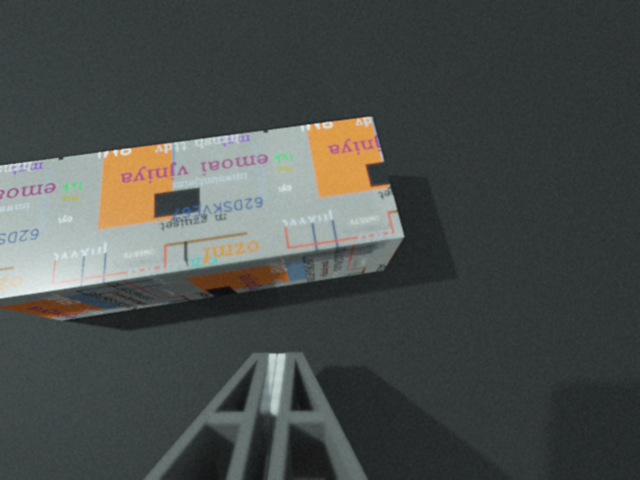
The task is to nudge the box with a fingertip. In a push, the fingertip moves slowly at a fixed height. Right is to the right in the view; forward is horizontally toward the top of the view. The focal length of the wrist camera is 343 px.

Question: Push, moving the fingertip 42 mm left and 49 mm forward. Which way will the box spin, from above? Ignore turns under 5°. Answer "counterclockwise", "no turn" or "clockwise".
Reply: clockwise

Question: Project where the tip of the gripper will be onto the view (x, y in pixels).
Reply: (140, 191)

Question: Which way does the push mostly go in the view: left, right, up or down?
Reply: up

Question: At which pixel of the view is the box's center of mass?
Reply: (209, 223)

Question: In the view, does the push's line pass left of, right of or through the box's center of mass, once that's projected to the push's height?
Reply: Left of it

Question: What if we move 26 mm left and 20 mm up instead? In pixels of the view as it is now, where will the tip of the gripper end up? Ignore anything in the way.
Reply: (123, 374)

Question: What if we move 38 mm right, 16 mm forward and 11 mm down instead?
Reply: (420, 314)

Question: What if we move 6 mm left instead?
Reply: (255, 373)
